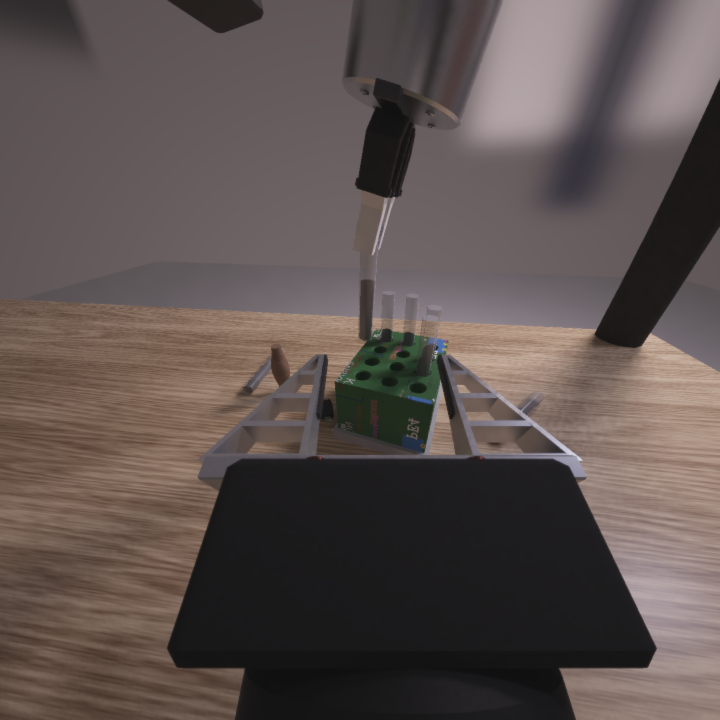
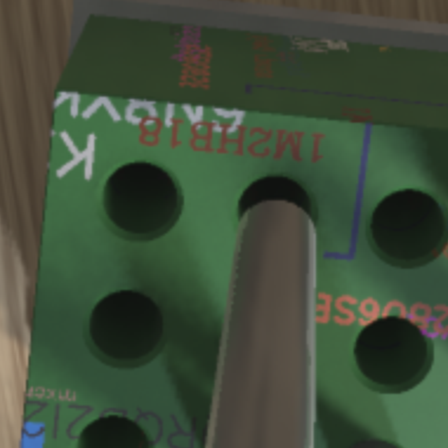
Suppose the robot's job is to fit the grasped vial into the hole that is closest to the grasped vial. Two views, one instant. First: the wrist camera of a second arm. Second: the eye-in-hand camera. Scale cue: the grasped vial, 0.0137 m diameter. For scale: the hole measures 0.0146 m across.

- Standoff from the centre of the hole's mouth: 25.9 mm
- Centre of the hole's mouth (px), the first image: (371, 361)
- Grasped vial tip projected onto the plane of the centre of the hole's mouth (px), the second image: (271, 179)
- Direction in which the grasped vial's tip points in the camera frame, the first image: [-0.04, 0.79, 0.62]
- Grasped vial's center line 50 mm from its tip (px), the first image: (367, 289)
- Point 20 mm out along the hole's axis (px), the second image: (278, 257)
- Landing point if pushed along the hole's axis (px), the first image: (365, 360)
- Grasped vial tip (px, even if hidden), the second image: (276, 234)
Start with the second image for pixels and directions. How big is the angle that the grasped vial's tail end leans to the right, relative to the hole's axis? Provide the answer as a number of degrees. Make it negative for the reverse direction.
-4
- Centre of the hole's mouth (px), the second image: (274, 213)
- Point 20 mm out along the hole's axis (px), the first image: (371, 344)
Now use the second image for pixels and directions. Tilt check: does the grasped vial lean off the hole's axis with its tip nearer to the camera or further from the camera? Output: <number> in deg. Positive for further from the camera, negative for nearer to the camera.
-3
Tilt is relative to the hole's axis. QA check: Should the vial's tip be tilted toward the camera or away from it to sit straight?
The tip should be tilted 3° away from the camera.
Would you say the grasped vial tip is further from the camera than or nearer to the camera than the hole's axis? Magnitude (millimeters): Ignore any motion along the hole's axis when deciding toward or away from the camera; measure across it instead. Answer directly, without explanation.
Nearer, 6.9 mm
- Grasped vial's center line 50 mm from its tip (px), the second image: (263, 406)
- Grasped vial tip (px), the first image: (365, 338)
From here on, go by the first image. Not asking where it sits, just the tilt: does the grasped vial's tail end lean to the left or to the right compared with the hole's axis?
Right
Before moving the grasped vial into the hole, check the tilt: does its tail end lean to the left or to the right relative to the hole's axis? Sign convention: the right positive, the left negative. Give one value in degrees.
2
